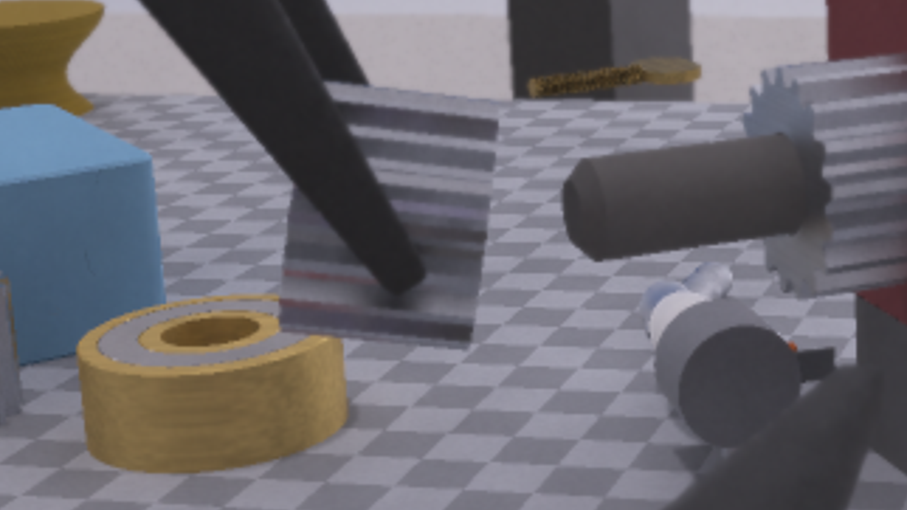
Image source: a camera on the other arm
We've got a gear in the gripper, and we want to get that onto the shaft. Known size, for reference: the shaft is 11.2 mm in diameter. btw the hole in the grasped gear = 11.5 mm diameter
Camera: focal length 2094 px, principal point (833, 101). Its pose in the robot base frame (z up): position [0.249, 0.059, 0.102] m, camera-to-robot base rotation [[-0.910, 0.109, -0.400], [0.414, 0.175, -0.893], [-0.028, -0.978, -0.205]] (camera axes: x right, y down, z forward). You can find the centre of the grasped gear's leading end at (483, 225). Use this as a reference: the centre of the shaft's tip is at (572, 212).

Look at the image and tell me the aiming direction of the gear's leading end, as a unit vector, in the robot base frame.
[-0.95, 0.26, -0.19]

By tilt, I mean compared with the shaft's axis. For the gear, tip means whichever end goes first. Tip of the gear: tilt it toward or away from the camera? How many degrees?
Away, 12°

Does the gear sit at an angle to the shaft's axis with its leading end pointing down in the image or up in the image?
down

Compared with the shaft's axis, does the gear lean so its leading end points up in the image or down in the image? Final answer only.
down

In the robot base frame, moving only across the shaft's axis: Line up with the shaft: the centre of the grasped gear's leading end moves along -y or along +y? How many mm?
0 mm

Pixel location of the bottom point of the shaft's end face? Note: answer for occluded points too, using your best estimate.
(576, 246)

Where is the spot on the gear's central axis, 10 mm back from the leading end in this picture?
(386, 214)

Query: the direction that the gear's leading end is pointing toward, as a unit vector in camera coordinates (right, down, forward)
[0.97, 0.12, 0.19]

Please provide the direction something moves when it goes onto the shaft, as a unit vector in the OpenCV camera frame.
[0.91, -0.11, 0.40]

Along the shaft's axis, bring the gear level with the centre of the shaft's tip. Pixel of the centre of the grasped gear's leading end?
(572, 213)
